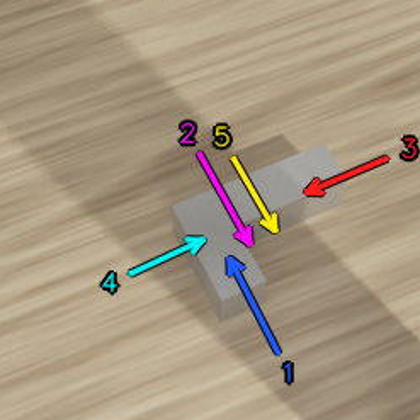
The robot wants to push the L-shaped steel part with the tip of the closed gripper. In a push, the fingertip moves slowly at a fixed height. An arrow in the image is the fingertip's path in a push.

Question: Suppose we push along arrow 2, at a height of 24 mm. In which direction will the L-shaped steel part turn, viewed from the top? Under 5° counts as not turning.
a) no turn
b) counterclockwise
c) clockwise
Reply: b
